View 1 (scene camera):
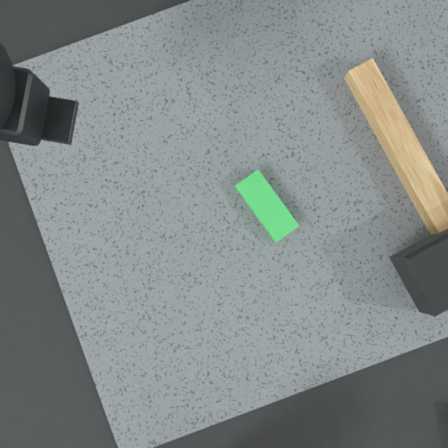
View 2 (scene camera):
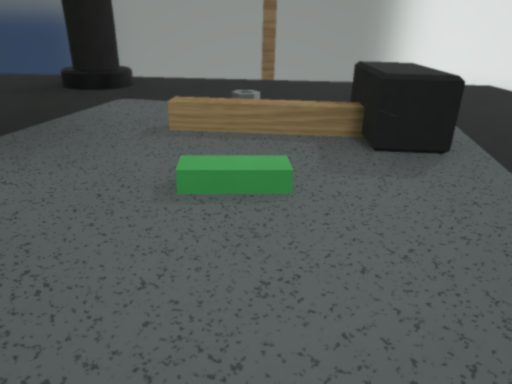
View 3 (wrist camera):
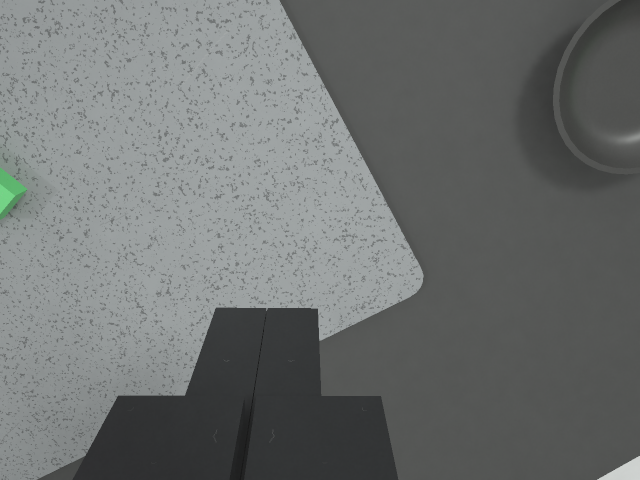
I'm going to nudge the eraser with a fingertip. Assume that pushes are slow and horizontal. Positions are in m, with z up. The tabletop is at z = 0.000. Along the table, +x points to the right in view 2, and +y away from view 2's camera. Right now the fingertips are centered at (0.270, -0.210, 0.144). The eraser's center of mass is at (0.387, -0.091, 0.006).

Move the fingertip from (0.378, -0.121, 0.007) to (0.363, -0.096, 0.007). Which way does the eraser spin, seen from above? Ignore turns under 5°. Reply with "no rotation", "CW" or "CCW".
CW
